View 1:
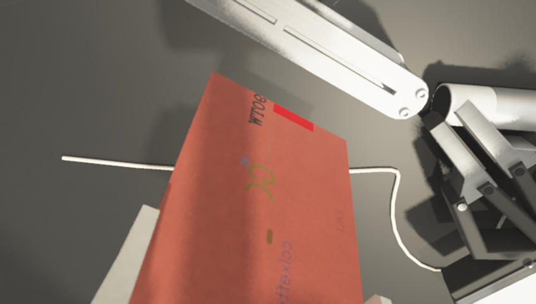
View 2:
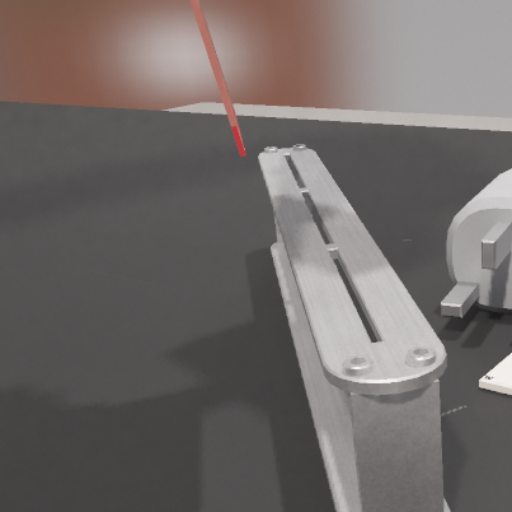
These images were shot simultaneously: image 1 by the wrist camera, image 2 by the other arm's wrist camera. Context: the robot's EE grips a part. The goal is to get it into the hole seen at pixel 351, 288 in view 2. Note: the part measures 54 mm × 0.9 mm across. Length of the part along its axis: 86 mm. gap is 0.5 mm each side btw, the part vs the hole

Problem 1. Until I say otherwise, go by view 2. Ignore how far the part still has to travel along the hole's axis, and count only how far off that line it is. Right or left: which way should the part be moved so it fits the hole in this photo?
right
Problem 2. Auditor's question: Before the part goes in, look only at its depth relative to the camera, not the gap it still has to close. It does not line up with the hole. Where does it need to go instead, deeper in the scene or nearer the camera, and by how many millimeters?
Nearer the camera, 17.8 mm
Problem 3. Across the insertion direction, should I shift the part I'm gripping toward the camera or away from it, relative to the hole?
I should shift it toward the camera.
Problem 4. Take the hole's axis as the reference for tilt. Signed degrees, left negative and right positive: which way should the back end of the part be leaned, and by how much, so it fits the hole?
+10°
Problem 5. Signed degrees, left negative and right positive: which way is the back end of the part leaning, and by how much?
-10°
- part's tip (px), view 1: [282, 108]
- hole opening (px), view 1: [342, 62]
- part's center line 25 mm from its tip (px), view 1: [277, 157]
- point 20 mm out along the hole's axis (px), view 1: [352, 82]
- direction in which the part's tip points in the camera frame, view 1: [0.09, -0.68, 0.73]
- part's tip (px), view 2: [238, 132]
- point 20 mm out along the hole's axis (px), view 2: [342, 188]
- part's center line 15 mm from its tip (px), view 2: [212, 53]
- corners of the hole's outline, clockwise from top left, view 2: [328, 249], [337, 248], [382, 339], [371, 341]
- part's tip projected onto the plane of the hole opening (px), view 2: [258, 269]
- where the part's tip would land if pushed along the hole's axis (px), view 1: [280, 75]
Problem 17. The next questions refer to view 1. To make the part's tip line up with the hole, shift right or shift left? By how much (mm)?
25.8 mm right
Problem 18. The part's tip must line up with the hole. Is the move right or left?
right
